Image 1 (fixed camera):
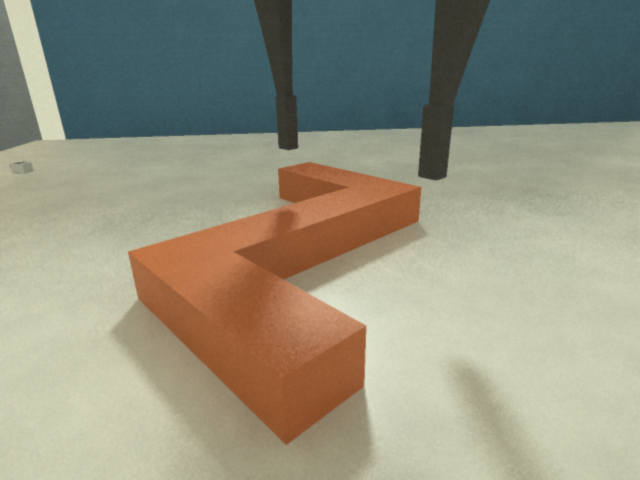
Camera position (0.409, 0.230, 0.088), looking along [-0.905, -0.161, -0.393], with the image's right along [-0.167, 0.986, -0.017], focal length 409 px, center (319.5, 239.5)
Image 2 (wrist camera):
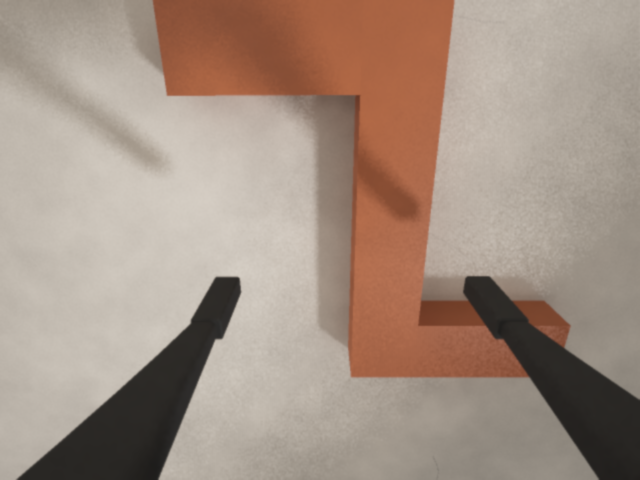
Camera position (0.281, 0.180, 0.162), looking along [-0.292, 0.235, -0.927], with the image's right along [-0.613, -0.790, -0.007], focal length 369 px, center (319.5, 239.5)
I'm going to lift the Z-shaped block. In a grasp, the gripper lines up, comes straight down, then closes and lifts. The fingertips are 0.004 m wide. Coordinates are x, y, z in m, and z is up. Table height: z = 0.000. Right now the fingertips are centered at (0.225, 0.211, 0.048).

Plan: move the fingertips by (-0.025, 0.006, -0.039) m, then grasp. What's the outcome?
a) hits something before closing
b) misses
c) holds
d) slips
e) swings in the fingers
c
